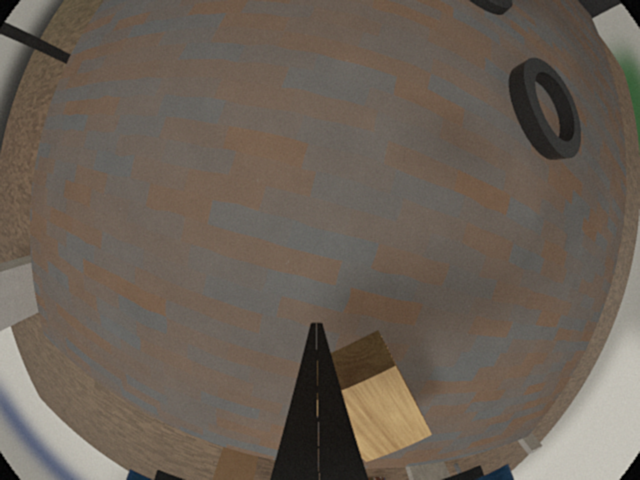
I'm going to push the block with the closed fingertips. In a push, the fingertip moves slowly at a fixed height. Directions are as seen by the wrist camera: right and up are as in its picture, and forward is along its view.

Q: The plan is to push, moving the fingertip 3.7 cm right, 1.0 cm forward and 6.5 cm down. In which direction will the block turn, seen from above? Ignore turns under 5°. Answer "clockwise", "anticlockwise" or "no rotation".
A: no rotation

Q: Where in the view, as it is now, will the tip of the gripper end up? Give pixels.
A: (365, 395)

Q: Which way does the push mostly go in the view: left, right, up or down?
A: down

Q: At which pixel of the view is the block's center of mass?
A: (373, 404)

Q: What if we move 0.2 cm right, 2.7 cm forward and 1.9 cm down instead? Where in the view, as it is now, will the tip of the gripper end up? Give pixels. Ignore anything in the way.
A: (319, 337)

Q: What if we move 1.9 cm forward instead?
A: (316, 316)
